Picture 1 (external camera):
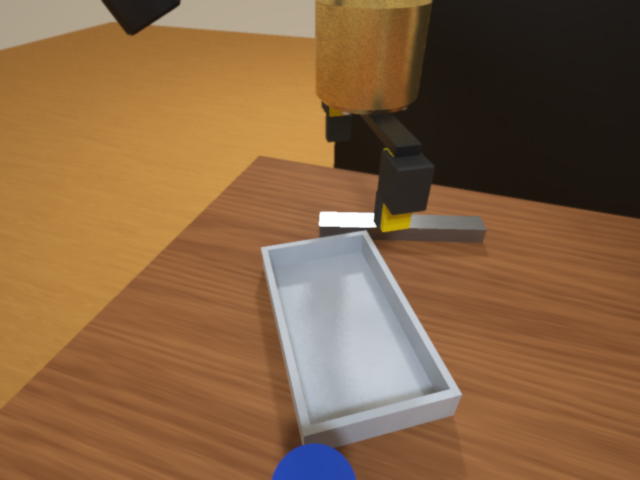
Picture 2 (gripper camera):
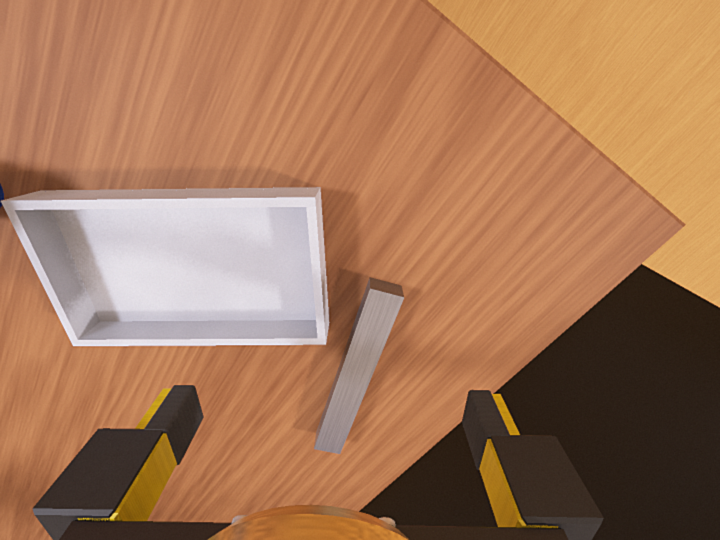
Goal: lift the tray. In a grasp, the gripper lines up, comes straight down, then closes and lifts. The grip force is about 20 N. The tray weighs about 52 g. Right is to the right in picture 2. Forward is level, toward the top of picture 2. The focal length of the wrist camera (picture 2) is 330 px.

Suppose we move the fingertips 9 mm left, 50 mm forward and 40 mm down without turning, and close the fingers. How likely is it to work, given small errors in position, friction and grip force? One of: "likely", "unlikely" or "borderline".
unlikely

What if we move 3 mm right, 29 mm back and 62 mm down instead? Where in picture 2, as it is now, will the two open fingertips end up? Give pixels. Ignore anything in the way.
(260, 354) and (433, 357)
